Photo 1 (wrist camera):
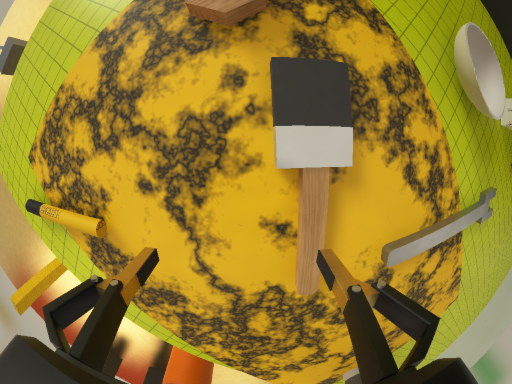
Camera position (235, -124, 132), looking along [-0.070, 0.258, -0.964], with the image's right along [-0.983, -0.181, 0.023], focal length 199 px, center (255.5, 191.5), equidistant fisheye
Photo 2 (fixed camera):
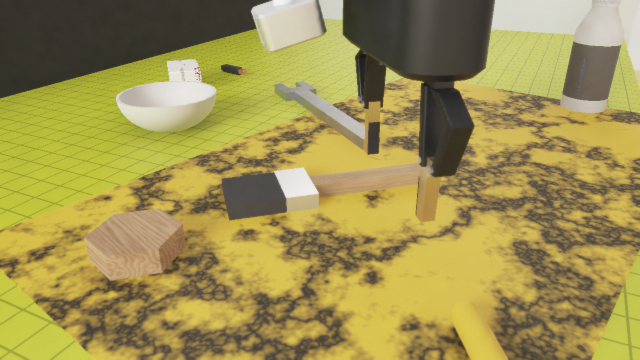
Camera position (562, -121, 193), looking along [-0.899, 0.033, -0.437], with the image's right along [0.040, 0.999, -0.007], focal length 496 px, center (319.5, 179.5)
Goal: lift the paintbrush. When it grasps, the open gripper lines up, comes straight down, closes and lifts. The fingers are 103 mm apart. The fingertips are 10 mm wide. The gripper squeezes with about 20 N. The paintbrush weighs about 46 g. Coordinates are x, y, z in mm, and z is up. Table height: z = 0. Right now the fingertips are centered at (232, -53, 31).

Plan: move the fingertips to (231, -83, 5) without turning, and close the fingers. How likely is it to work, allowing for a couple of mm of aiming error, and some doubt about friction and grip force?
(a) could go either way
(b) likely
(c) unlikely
c

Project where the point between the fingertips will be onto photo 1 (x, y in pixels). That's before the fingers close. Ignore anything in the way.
(246, 200)

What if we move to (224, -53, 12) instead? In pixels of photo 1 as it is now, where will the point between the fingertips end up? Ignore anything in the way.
(249, 245)

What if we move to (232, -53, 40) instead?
(234, 267)

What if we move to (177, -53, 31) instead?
(318, 267)

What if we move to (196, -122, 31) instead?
(322, 157)

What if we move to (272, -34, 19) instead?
(178, 260)
